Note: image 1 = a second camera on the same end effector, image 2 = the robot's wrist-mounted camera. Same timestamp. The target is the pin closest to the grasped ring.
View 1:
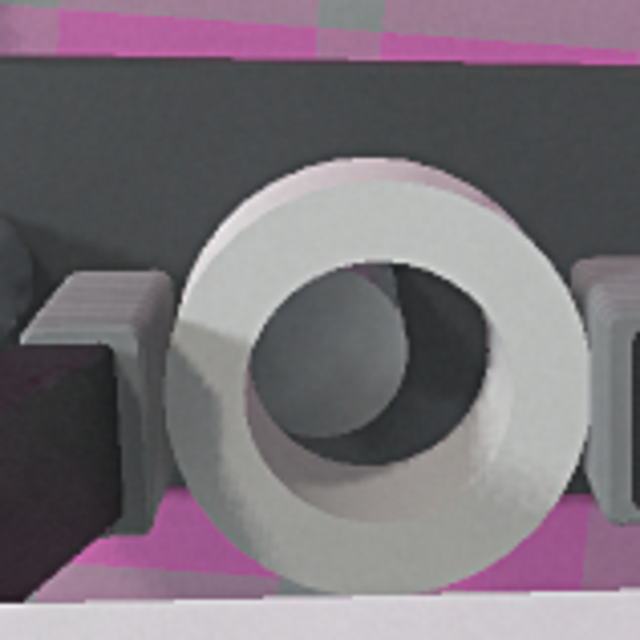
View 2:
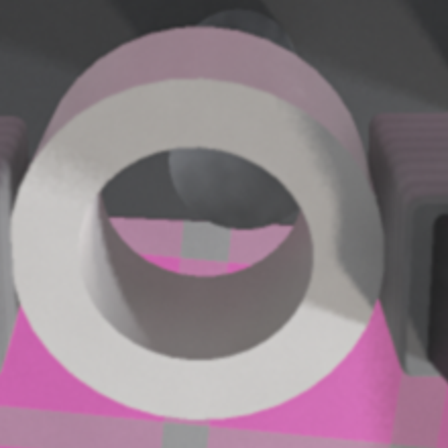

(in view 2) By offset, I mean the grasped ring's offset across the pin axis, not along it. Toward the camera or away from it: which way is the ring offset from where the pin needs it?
Away

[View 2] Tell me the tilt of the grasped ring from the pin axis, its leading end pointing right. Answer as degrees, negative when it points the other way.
+1
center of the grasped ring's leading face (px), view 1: (368, 349)
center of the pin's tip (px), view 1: (318, 352)
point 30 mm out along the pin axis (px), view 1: (317, 438)
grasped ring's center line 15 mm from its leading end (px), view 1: (377, 387)
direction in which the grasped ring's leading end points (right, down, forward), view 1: [-0.02, -0.21, 0.98]
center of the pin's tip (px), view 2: (243, 161)
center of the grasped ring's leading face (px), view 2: (201, 183)
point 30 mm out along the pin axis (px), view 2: (251, 290)
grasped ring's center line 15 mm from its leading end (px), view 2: (196, 245)
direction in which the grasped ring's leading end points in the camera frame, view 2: [0.06, -0.29, 0.95]
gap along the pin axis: 3.8 mm
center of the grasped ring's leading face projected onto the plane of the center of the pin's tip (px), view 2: (202, 170)
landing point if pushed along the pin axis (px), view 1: (367, 340)
